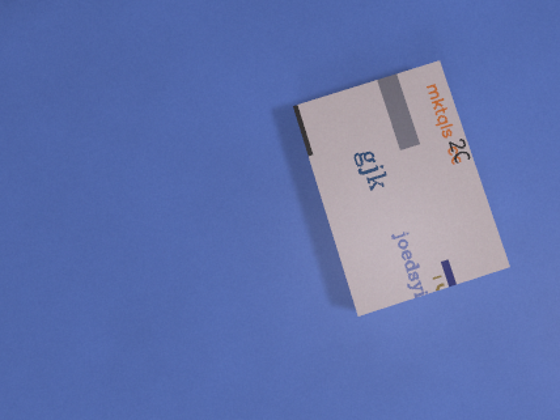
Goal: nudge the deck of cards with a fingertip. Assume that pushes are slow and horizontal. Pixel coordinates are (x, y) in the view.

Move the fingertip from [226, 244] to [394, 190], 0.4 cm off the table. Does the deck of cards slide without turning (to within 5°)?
Yes.
